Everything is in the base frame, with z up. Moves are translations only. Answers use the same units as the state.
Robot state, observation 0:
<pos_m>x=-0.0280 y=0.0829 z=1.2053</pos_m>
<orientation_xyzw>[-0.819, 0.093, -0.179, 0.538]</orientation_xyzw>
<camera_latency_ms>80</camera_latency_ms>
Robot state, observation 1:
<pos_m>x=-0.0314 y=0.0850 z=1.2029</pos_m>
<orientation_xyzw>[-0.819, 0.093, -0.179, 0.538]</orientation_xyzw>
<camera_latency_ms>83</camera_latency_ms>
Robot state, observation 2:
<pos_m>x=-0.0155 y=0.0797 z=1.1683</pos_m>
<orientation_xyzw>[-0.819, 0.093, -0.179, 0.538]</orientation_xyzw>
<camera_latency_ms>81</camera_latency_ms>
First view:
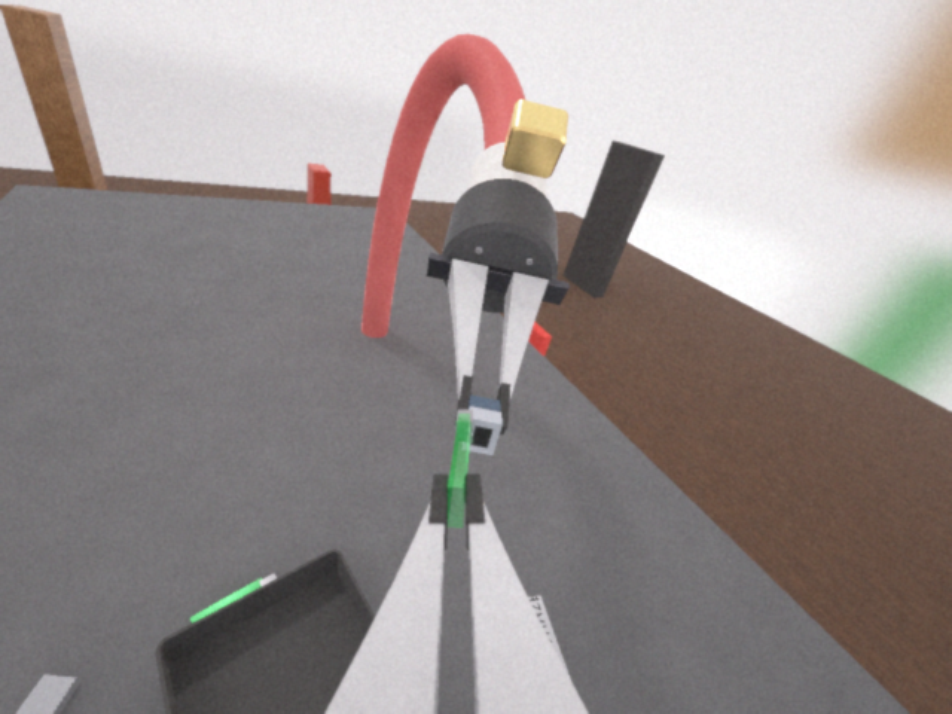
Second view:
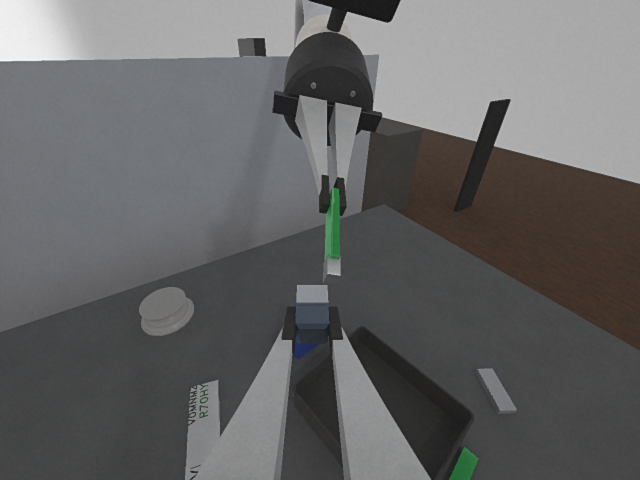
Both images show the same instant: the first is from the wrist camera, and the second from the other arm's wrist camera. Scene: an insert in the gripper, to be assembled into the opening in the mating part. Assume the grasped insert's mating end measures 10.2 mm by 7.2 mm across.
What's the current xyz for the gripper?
x=-0.0155 y=0.0797 z=1.1683
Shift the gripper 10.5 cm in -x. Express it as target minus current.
x=-0.1050 y=0.0000 z=0.0000
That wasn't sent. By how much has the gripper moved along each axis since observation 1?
x=0.0159 y=-0.0053 z=-0.0346
